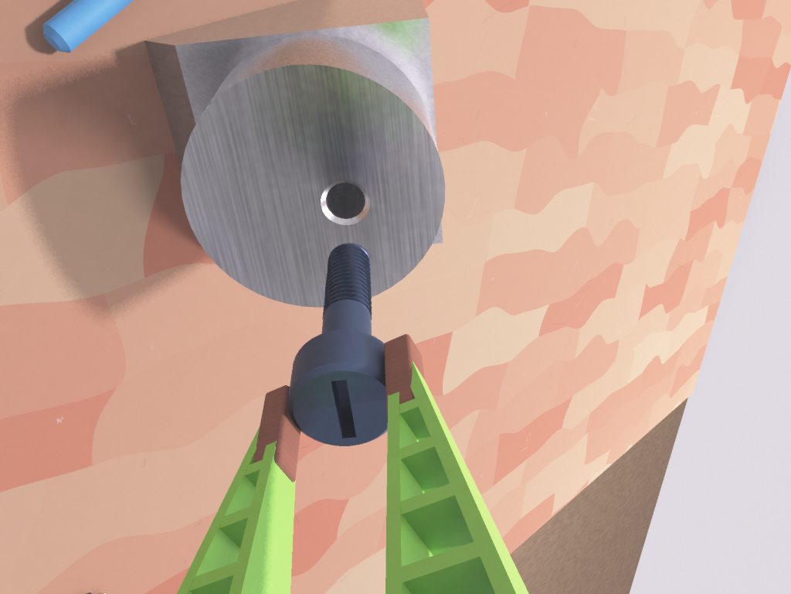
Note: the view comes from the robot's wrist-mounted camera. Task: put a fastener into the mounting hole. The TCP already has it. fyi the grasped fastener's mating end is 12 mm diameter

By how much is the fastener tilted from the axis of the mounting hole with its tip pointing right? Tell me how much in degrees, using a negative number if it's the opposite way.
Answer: 0.1
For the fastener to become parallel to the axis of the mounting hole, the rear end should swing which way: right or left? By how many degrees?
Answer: right, 0.1°
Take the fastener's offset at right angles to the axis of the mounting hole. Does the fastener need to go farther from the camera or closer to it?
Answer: Closer to the camera, by 3.4 mm.
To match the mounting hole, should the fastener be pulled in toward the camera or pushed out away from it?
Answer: Pulled in
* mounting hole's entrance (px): x=345, y=203
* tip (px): x=349, y=260
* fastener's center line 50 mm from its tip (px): x=345, y=377
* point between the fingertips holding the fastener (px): x=342, y=374
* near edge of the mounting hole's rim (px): x=346, y=184
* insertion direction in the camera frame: [-0.04, -0.55, 0.84]
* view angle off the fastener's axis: 30.0°
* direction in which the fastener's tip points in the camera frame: [-0.04, -0.55, 0.84]
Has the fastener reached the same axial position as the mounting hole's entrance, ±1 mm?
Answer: no
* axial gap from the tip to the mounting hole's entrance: 29.9 mm
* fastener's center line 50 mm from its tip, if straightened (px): x=345, y=378
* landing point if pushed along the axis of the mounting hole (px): x=350, y=213
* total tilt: 0.1°
